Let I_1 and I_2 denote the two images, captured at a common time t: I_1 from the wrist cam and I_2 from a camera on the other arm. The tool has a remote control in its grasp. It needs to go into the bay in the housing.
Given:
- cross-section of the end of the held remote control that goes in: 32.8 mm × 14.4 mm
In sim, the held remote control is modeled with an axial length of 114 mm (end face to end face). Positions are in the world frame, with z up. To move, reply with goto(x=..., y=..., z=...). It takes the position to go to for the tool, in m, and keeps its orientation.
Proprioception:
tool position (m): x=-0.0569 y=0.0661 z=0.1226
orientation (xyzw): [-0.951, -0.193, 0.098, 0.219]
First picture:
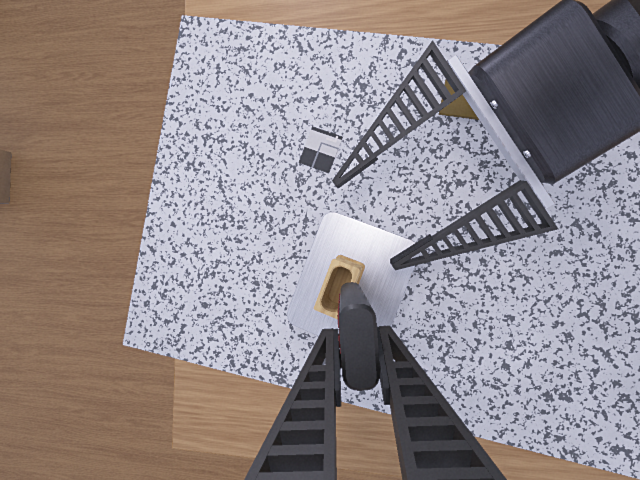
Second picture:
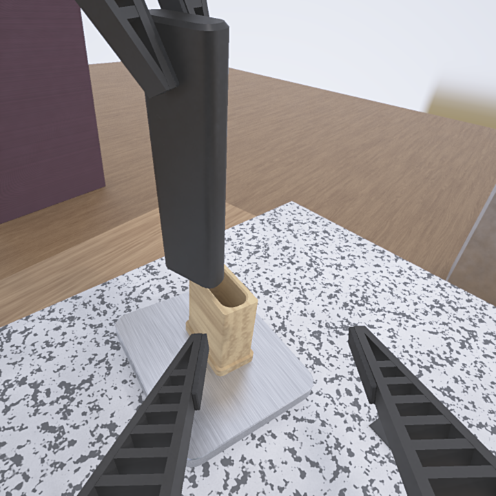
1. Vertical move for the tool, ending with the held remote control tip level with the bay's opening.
goto(x=-0.0569, y=0.0661, z=0.1111)

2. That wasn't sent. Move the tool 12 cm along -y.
goto(x=-0.0569, y=-0.0539, z=0.1226)

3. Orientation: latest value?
[-0.951, -0.193, 0.098, 0.219]
